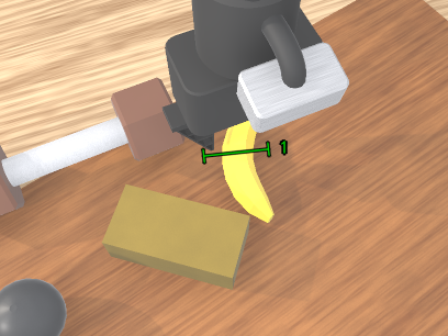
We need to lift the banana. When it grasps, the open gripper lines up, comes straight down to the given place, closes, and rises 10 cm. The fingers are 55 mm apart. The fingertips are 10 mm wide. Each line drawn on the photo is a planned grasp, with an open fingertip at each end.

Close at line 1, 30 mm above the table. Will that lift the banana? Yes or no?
No
